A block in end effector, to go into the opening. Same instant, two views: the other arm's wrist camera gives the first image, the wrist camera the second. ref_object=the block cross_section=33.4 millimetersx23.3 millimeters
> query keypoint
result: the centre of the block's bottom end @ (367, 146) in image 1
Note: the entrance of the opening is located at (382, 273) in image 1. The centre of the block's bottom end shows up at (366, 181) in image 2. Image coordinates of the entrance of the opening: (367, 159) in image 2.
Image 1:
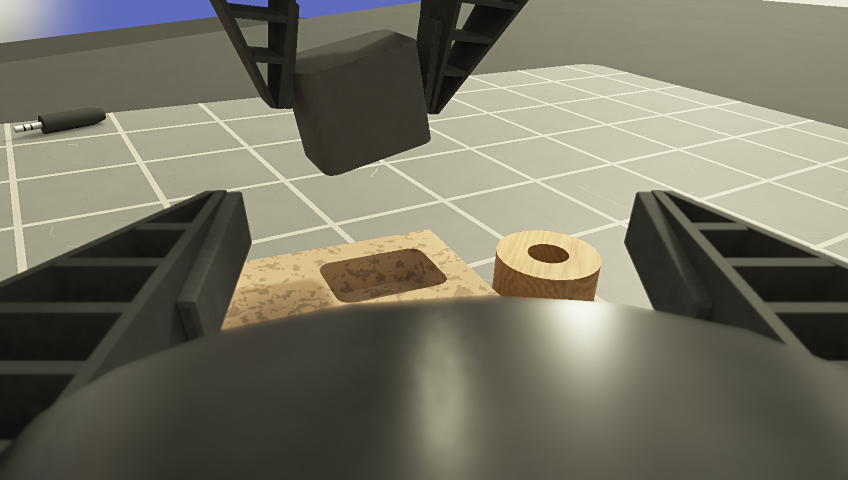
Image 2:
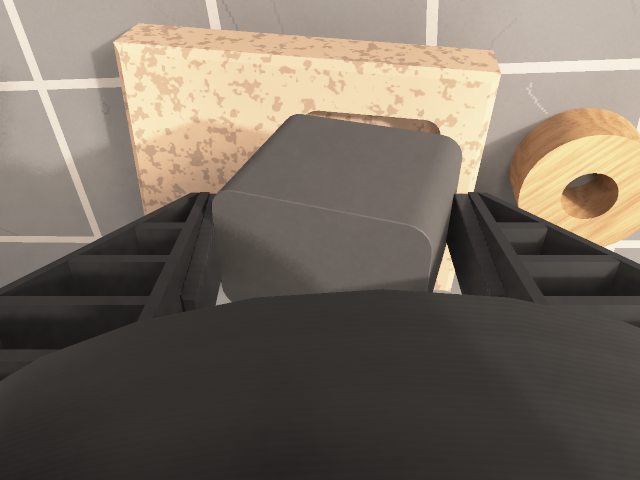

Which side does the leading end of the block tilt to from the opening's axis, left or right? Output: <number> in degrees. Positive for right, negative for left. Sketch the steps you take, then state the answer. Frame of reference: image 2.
Leading end at (366, 181)
20 mm back along its center line: (333, 240)
If it were straight, that would be at (359, 244)
The difference has a component of 26.2 px left
At about 6.23 px/mm, that's 26.2 / 6.23 = 4.2 mm
Its back end leans asin(4.2 / 20) = 12° that way, so its leading end points right
=> +12
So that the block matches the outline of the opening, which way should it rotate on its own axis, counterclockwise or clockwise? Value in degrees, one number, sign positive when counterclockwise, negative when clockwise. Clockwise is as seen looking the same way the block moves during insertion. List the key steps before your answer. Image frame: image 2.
Across its leading end, its midline runs from (284, 166) to (456, 196)
Matched to the opening, that would run from (284, 164) to (455, 199)
So it's rolled about 2° counterclockwise
=> -2
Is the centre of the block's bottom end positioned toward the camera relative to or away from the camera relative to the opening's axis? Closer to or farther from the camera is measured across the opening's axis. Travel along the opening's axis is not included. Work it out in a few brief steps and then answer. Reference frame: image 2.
Image 2: leading end at (366, 181), opening at (367, 159)
Image 1: leading end at (367, 146), opening at (382, 273)
Let g be the gap along the axis, d the offset away from image 2's camera, and s the offset to the right in image 2
s ≈ 0.4 mm
In image 2 it looks 4.0 mm out along the axis: 0.48 g + 0.88 d = 4.0
In image 1 it looks 37.0 mm out along the axis: 0.86 g - 0.47 d + 0.18 s = 37.0
Solving: g = 35.0 mm, d = -14.5 mm
=> toward
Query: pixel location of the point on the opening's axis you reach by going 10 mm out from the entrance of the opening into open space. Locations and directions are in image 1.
(383, 243)
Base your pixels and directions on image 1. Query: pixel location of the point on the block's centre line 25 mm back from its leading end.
(349, 62)
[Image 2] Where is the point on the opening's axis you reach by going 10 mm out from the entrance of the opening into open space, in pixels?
(364, 179)
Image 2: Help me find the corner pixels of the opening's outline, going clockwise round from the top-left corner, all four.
(300, 109), (443, 121), (428, 206), (299, 193)
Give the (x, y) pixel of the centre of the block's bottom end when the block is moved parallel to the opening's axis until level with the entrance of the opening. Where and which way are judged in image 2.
(375, 106)
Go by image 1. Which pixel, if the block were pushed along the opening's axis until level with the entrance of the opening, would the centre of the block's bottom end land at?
(367, 251)
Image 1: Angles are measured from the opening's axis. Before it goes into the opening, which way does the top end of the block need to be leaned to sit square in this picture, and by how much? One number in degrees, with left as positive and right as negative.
-11°
